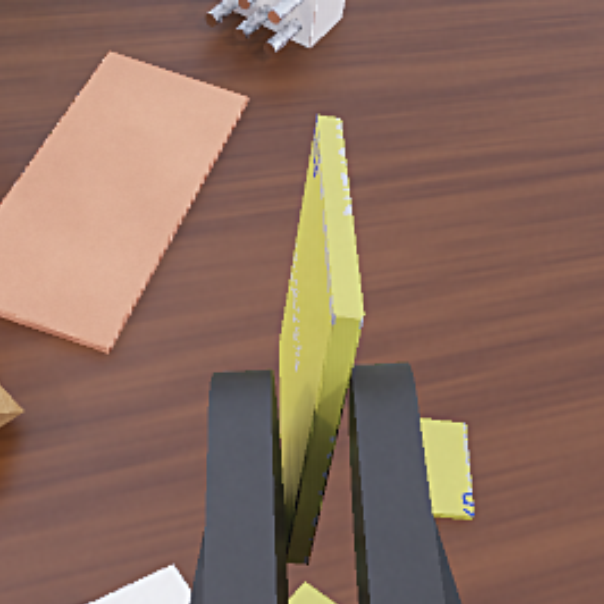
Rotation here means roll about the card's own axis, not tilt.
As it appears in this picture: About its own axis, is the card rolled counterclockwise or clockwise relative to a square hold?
clockwise

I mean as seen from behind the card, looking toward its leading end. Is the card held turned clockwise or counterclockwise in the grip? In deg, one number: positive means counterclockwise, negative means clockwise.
-11.6

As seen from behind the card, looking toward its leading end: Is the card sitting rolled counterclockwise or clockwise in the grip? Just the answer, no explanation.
clockwise
